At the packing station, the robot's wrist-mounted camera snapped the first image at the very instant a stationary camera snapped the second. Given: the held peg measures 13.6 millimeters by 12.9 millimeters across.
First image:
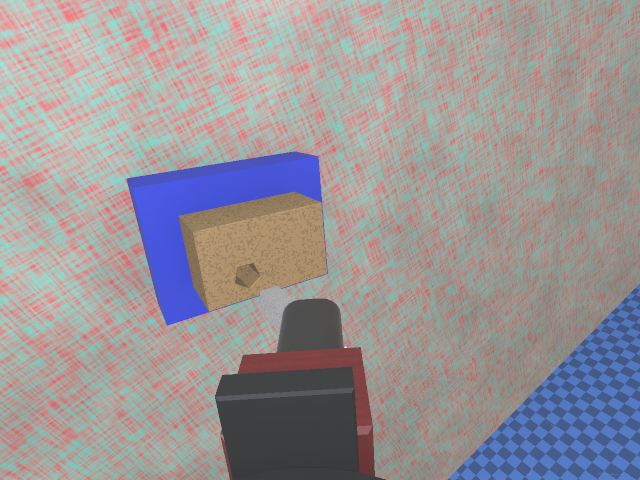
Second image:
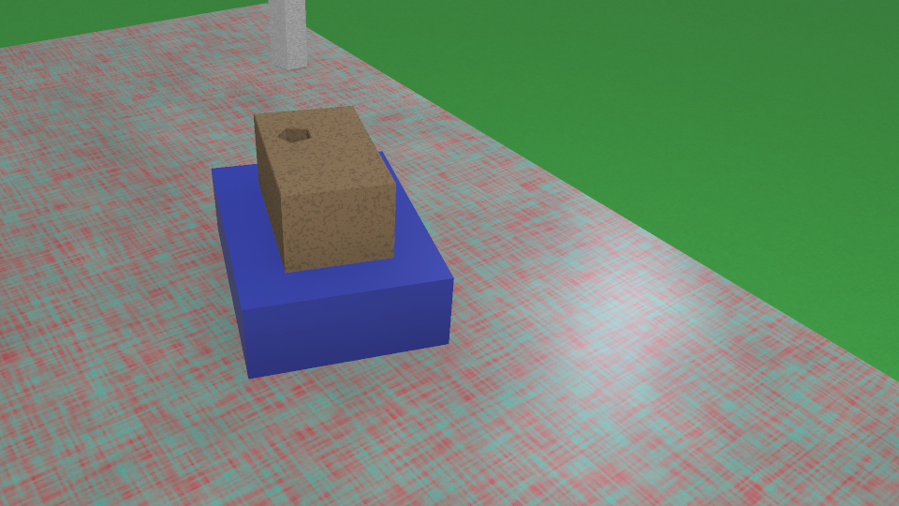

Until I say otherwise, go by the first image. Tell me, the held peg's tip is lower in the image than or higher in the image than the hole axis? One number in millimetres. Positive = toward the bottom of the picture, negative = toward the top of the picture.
0
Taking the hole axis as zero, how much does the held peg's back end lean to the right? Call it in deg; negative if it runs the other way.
1
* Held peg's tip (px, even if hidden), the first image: (269, 298)
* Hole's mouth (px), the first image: (247, 276)
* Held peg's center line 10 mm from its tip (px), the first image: (278, 307)
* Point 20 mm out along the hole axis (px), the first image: (261, 290)
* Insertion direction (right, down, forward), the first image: [-0.49, -0.27, 0.83]
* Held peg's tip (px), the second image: (290, 65)
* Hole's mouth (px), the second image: (294, 134)
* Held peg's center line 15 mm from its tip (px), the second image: (288, 27)
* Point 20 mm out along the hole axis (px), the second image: (291, 88)
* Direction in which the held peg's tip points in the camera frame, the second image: [-0.06, 0.82, 0.57]
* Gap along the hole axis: 30 mm
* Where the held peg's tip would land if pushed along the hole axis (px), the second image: (293, 134)
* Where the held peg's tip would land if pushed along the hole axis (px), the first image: (247, 276)
